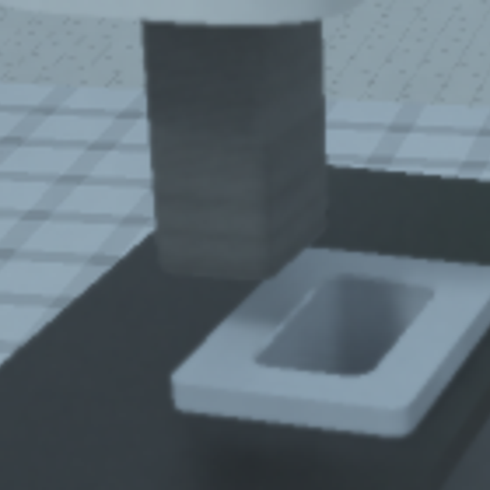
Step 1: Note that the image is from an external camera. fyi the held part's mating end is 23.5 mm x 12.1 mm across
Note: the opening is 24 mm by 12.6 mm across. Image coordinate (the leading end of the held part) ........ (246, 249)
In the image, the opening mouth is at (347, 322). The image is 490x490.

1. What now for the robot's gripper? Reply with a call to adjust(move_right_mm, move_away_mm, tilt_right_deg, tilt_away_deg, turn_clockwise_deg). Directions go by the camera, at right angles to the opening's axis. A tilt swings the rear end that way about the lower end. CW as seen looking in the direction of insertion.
adjust(9.7, -4.2, -3, -7, 6)
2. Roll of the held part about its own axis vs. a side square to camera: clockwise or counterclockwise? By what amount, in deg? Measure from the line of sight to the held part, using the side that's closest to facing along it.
clockwise, 18 deg
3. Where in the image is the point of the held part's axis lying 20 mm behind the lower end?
(236, 47)
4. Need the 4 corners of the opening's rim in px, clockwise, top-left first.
(330, 272), (440, 284), (365, 376), (247, 362)
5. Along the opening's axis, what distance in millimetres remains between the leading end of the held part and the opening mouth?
6.8 mm
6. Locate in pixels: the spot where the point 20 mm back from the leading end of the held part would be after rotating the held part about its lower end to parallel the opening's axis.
(226, 53)
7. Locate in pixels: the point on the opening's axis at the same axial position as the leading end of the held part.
(342, 259)
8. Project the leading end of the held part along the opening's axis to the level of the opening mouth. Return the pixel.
(253, 311)
